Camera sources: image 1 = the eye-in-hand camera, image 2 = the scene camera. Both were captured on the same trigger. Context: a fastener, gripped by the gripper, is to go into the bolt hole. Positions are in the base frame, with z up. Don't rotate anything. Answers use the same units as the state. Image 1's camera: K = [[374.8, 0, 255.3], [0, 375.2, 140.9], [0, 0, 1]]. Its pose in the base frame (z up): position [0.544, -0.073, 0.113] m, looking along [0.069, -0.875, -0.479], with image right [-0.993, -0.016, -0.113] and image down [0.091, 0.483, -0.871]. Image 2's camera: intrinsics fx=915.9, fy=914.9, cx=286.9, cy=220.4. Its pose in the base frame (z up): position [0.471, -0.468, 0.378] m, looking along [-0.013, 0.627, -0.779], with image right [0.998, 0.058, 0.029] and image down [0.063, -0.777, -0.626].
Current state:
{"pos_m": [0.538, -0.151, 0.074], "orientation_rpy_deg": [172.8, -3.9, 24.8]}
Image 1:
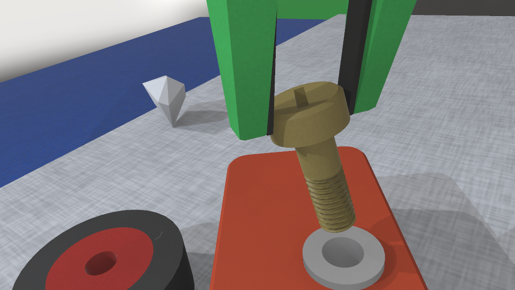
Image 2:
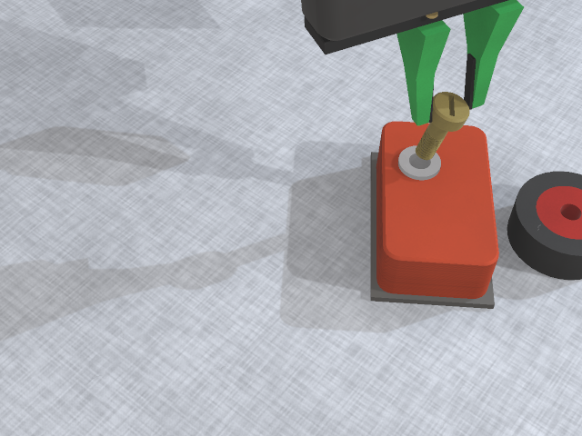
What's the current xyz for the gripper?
[0.538, -0.151, 0.074]
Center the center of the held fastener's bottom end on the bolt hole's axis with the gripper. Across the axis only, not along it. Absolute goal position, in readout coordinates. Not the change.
[0.537, -0.149, 0.074]
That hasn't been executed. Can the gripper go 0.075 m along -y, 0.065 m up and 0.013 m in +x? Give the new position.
[0.551, -0.226, 0.139]
